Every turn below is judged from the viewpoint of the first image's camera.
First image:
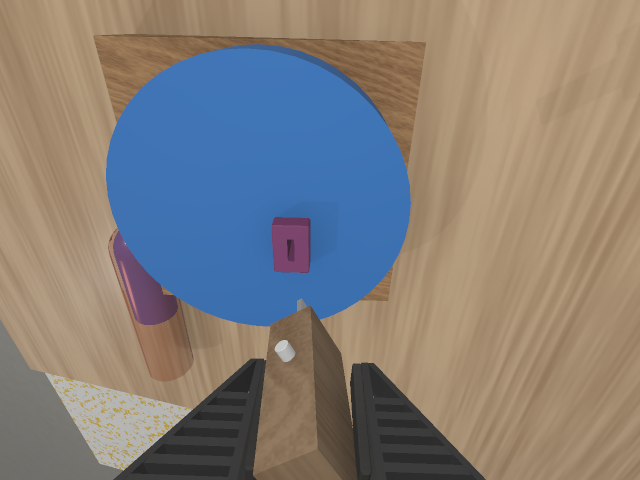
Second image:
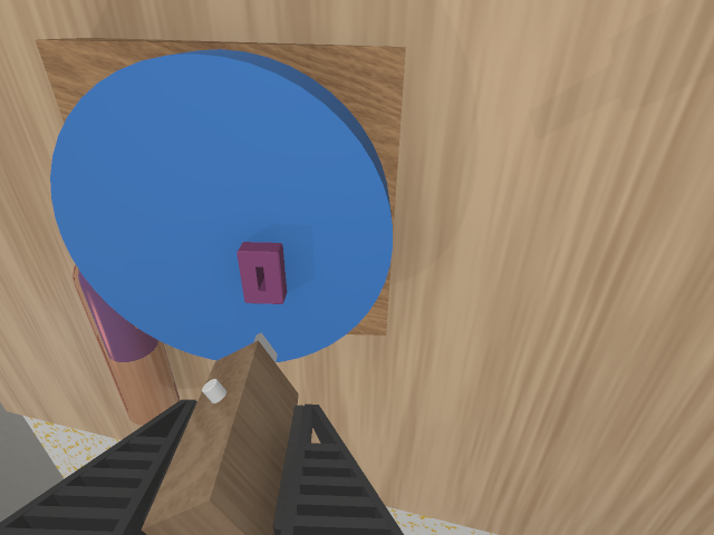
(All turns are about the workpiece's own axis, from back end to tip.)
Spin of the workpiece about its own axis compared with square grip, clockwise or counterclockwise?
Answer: counterclockwise
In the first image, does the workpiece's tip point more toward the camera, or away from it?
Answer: away
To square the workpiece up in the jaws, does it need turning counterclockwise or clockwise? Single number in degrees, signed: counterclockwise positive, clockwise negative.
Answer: -30
